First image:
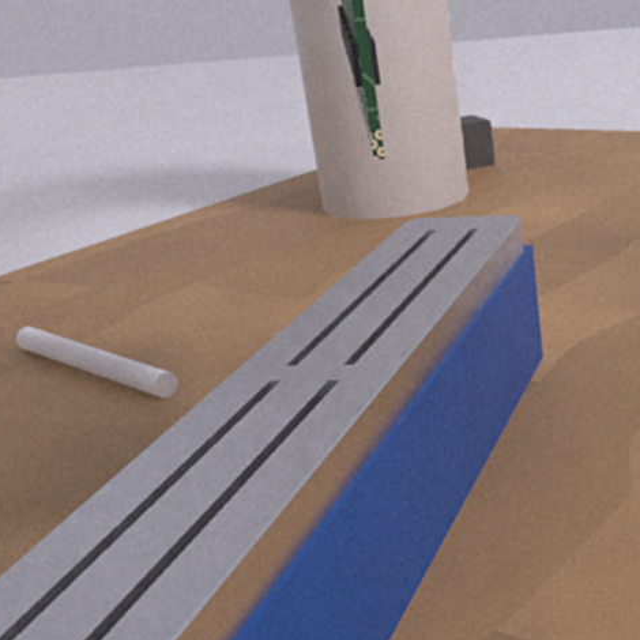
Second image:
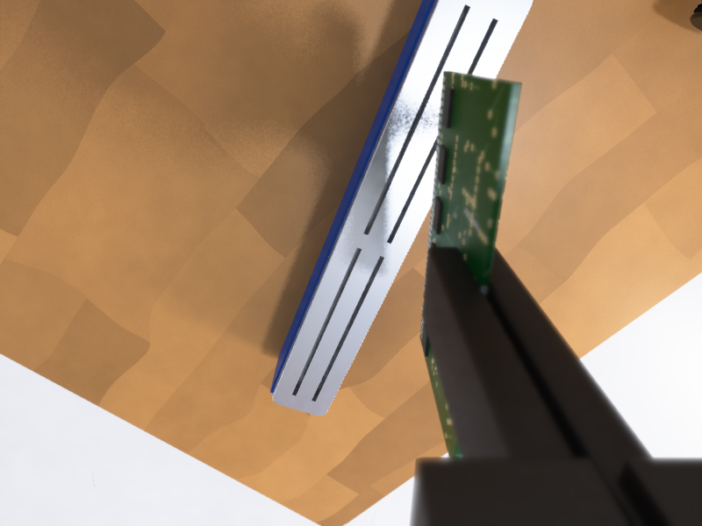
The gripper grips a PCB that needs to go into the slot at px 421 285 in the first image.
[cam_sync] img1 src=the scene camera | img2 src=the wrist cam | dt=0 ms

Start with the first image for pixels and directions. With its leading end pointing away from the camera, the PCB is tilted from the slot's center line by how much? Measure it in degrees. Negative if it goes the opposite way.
0

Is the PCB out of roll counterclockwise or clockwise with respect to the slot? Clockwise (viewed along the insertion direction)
counterclockwise

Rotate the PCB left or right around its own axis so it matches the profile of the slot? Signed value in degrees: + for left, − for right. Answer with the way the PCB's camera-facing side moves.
22

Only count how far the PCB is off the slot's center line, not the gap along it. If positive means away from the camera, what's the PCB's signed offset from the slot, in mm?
-17.3 mm

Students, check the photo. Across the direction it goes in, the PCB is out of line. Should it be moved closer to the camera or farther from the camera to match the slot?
Farther

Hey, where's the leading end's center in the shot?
(366, 114)

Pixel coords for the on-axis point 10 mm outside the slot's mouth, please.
(415, 238)

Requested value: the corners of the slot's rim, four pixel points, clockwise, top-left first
(469, 230), (477, 230), (357, 361), (346, 361)

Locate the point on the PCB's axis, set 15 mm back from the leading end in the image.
(353, 27)

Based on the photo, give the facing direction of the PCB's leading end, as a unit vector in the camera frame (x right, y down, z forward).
[0.08, 0.92, 0.38]

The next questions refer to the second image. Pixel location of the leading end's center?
(432, 222)

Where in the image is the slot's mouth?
(436, 143)

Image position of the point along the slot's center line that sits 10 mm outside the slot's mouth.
(441, 149)

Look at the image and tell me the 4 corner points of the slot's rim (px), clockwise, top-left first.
(490, 23), (495, 25), (392, 240), (388, 238)

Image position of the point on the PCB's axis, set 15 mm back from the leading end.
(441, 242)

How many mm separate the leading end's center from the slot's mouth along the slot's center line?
37.8 mm

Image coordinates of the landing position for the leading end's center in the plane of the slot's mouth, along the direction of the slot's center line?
(415, 188)

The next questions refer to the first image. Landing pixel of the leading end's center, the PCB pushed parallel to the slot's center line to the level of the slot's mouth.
(395, 315)
